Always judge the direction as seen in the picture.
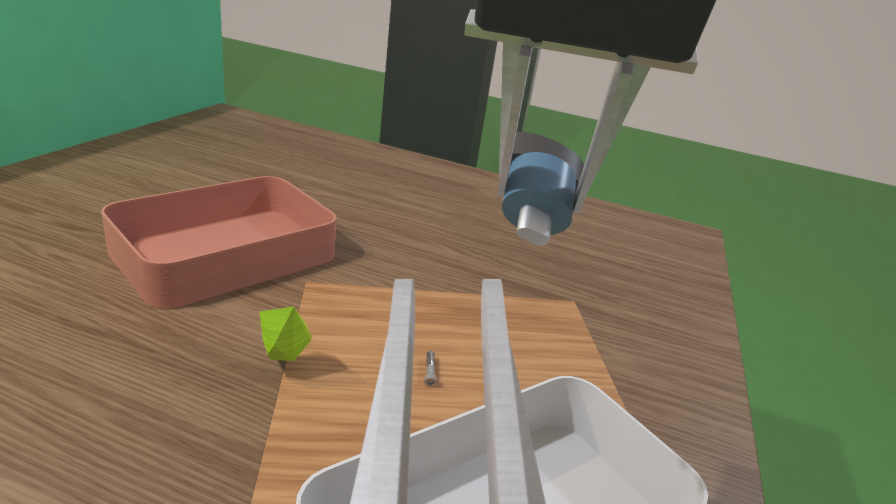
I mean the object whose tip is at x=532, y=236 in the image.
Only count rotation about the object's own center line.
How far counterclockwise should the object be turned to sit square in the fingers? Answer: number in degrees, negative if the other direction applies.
18
